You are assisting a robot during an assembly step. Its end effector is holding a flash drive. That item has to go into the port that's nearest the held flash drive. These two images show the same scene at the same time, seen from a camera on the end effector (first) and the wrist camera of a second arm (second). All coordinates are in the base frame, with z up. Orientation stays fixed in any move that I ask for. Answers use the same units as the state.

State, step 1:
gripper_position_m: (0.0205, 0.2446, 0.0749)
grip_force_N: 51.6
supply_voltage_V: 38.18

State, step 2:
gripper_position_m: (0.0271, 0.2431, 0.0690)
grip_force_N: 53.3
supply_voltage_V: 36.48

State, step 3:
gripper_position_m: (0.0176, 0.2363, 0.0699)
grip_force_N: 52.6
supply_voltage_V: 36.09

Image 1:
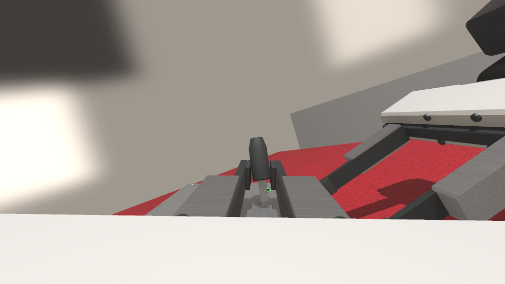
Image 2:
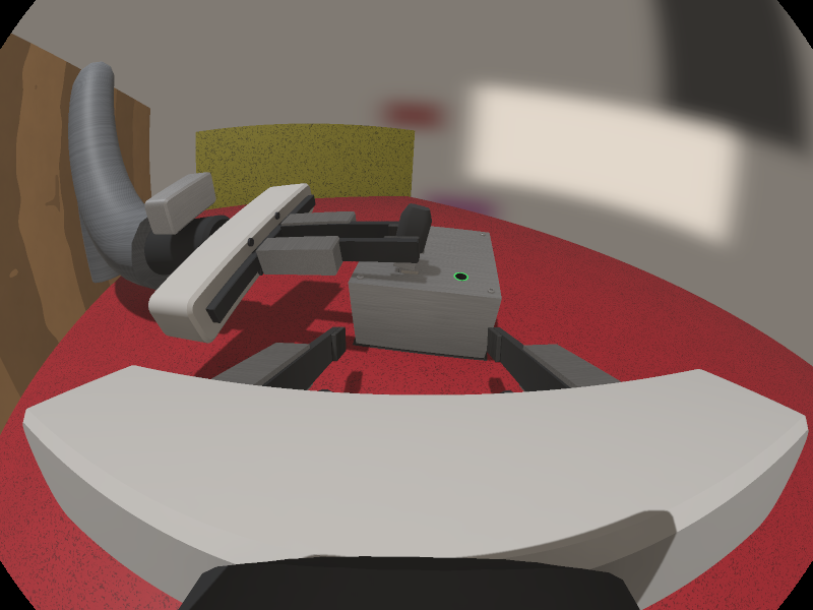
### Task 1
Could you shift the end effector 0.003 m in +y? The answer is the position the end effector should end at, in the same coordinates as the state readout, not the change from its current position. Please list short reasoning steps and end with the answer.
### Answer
Now at (0.0176, 0.2363, 0.0699)
Move by (0.0000, 0.0030, 0.0000)
x: 0.0176 + 0.0000 = 0.0176
y: 0.2363 + 0.0030 = 0.2393
z: 0.0699 + 0.0000 = 0.0699
So: (0.0176, 0.2393, 0.0699)
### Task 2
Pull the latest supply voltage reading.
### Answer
36.09 V
